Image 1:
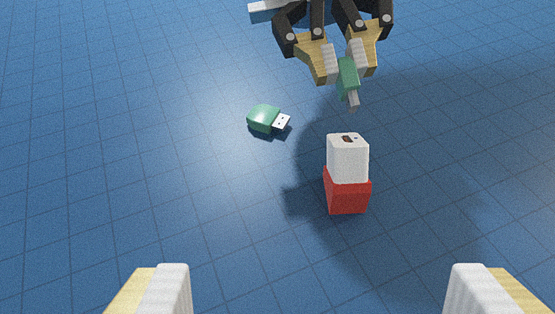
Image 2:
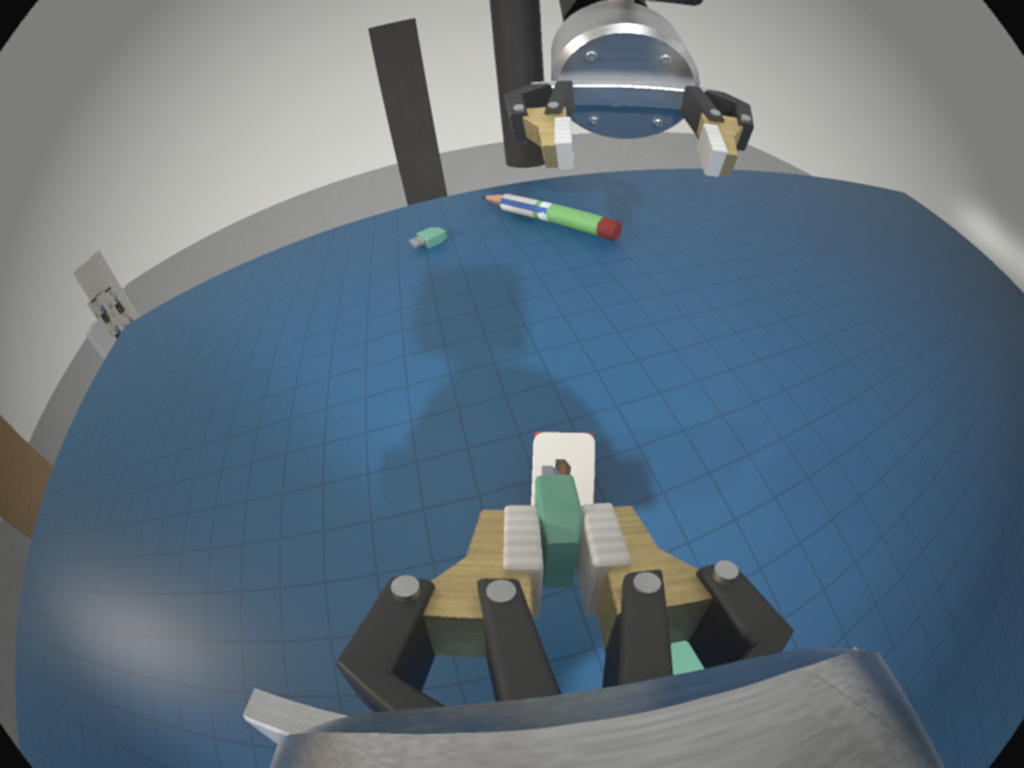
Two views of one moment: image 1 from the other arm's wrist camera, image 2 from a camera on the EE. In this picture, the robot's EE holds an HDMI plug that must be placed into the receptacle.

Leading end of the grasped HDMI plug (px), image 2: (549, 487)

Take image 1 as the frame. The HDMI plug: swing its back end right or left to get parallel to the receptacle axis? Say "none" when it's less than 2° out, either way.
Right

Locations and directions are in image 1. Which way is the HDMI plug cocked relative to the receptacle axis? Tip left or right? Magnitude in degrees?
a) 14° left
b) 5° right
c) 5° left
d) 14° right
d
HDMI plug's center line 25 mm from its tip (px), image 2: (559, 554)

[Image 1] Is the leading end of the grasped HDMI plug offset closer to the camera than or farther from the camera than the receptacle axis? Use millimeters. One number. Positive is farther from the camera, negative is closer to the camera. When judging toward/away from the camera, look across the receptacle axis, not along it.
+1.0

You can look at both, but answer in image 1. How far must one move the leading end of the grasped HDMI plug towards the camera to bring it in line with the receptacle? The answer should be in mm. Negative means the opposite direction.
+1.0
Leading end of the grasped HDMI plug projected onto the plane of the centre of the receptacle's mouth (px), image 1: (352, 138)
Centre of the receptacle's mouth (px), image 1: (346, 138)
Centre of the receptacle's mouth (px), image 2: (562, 482)

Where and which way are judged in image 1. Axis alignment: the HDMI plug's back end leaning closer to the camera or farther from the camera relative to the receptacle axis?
Farther

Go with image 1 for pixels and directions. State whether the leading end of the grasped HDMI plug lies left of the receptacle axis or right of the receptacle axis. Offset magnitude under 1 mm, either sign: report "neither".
Right

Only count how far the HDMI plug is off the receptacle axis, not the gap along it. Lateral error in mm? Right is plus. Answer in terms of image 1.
3.4 mm
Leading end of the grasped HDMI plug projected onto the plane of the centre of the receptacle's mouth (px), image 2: (550, 482)
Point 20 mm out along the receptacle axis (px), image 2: (562, 488)
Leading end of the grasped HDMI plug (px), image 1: (353, 109)
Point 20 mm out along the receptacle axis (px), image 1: (347, 103)

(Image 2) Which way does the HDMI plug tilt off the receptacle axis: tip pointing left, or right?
Left

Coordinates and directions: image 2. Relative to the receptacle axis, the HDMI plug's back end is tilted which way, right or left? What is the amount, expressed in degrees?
Right, 6°

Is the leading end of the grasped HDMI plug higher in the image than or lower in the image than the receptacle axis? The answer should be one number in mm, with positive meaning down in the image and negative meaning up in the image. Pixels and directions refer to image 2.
+0.1

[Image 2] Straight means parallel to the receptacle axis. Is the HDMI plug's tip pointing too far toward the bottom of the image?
No

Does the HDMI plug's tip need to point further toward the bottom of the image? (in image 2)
Yes
